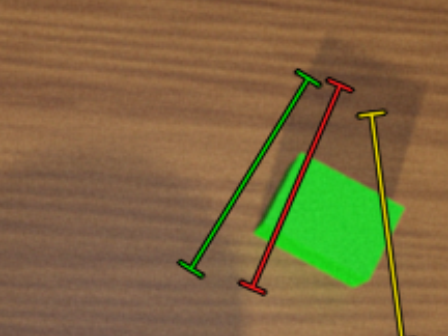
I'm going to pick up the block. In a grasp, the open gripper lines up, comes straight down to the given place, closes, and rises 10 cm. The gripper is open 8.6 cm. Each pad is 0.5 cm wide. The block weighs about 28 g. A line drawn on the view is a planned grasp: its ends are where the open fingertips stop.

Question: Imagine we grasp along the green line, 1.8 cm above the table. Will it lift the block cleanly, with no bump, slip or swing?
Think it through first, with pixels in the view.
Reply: Open fingertips: (190, 269) and (308, 78)
Way in: clear.
Between the pads: nothing. They close 0.9 cm to the side of it.
Answer: No
